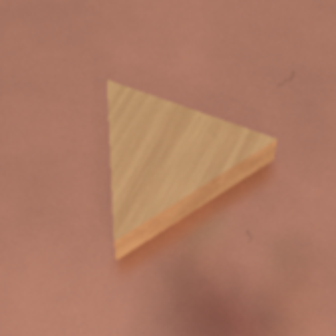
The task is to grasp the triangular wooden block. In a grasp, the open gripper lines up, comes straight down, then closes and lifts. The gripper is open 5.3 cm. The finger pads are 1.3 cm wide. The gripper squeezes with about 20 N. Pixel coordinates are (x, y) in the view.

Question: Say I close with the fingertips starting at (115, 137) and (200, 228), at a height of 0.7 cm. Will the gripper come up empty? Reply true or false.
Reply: true
